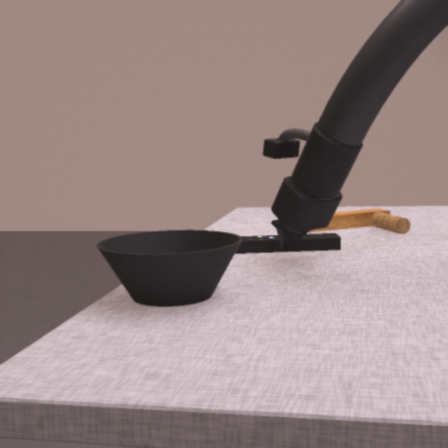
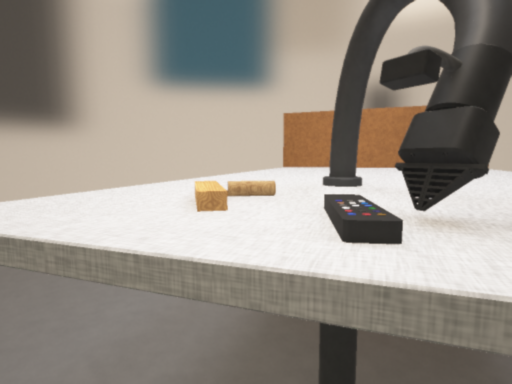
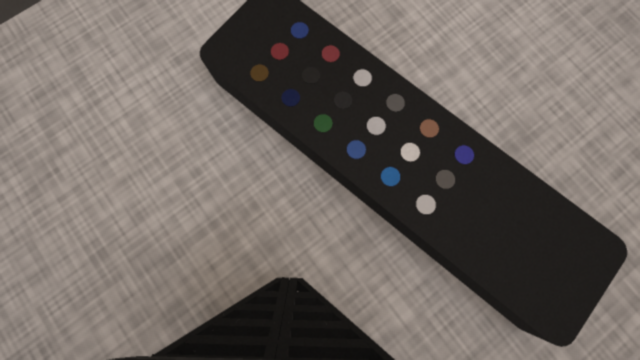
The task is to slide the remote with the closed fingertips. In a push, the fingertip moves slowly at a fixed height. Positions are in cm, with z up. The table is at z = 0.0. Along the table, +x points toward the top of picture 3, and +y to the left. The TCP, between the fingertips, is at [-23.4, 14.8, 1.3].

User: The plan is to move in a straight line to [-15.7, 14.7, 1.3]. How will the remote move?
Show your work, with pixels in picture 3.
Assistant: The push goes from [289, 282] to [294, 83].
In picture 3, it goes mostly up.
The center of mass is at [395, 152]. Projected to the push's height, it's at [398, 149].
The push's line passes left of the center of mass.
Pushing up, left of the center of mass, turns it clockwise.
Answer: It slides, and turns clockwise by about 15° (seen from above).

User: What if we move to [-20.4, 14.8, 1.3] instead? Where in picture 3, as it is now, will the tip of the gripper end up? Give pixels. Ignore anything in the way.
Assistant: [291, 198]
